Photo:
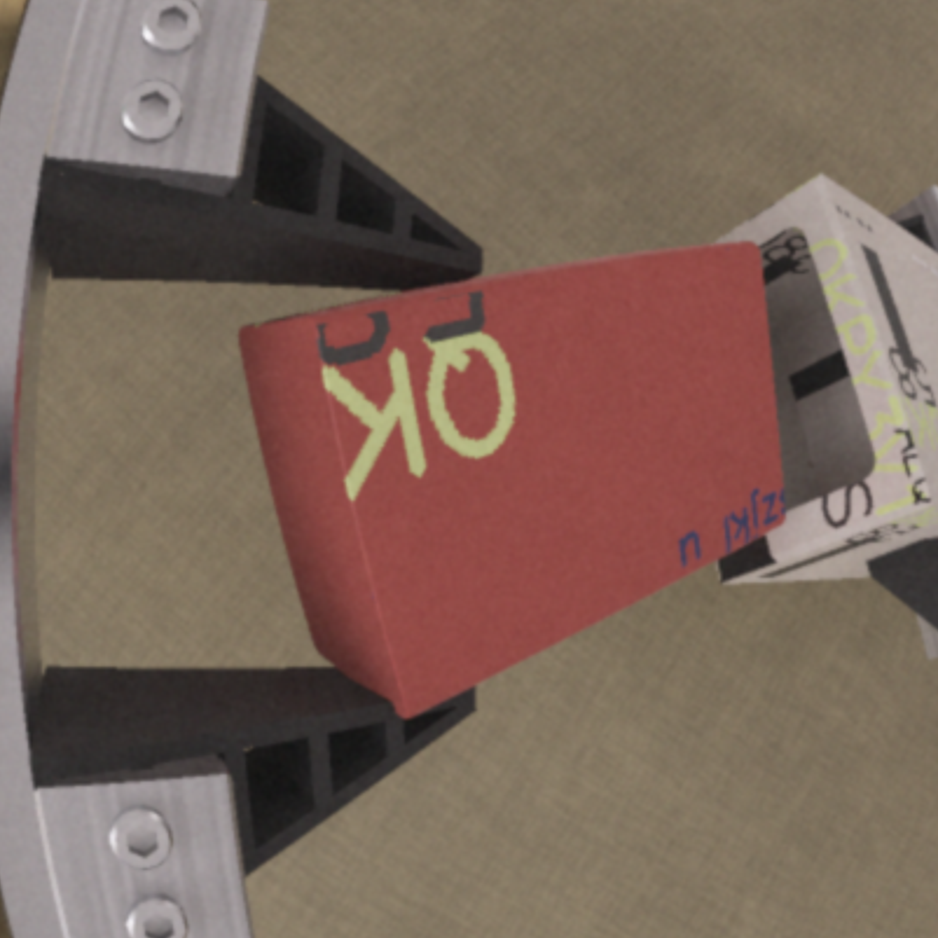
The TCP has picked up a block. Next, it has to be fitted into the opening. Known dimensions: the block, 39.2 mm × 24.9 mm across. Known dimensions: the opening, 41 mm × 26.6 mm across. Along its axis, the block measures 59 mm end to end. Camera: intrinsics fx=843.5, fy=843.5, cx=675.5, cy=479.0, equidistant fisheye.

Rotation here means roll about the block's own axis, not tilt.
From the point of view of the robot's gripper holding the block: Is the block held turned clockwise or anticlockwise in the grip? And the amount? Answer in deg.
clockwise, 7°

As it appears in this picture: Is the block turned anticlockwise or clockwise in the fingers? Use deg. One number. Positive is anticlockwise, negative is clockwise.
-7

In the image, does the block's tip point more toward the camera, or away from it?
away

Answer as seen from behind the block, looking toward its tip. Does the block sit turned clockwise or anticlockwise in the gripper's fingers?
clockwise
